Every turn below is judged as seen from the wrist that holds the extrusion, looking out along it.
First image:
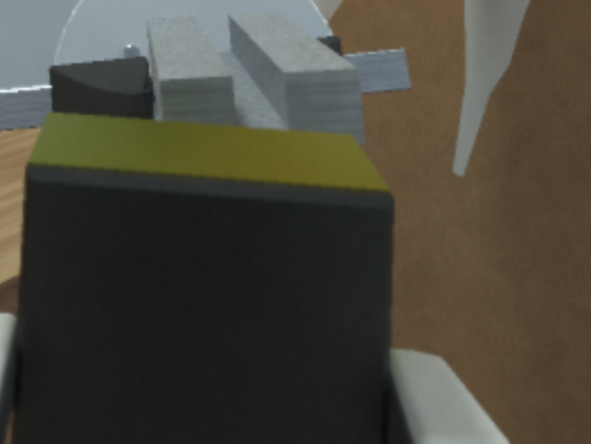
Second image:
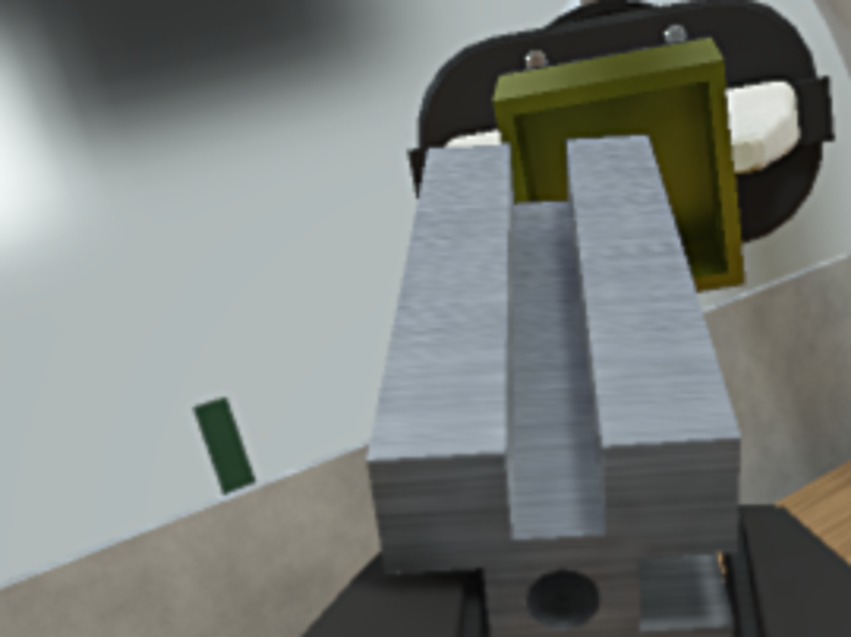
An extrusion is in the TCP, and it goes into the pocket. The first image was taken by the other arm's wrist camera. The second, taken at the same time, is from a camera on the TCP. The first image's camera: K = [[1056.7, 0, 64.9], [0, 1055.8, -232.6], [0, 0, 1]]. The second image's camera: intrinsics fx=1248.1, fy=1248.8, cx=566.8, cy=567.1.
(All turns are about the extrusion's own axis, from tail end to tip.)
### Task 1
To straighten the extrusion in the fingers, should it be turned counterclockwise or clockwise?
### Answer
Clockwise
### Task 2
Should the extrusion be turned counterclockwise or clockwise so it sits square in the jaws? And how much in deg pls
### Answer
Clockwise, 3°
